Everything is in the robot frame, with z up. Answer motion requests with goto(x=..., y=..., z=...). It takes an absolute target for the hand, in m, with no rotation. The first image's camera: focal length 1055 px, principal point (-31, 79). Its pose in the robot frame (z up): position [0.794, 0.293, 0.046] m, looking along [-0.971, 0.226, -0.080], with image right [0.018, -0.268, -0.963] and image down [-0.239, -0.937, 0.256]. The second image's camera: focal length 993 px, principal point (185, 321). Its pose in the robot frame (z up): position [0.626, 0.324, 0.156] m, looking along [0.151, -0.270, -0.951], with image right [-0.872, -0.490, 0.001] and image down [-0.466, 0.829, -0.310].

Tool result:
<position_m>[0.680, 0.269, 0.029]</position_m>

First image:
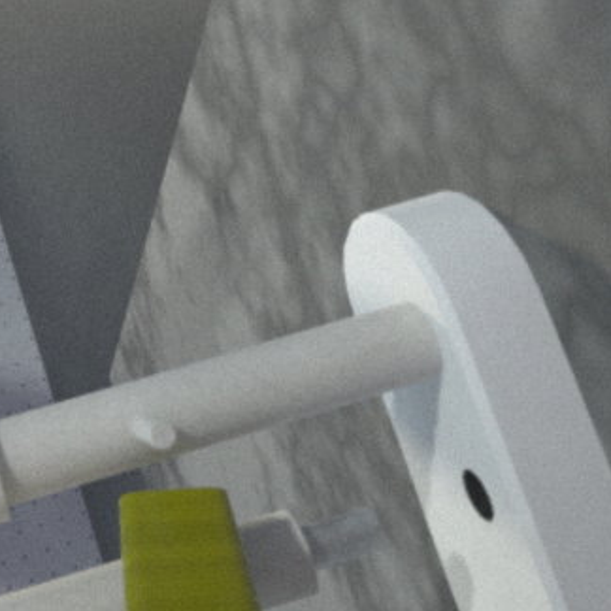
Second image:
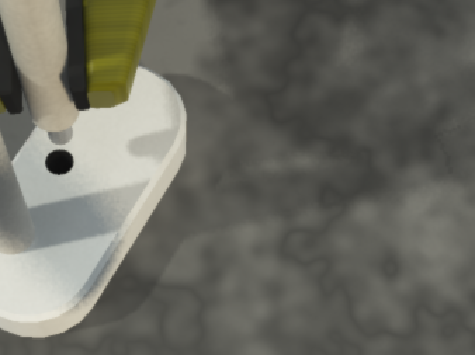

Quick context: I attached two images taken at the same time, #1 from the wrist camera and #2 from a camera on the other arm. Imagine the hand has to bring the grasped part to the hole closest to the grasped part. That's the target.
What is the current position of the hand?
[0.680, 0.269, 0.029]

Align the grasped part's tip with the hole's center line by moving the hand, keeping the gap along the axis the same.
goto(x=0.681, y=0.269, z=0.029)
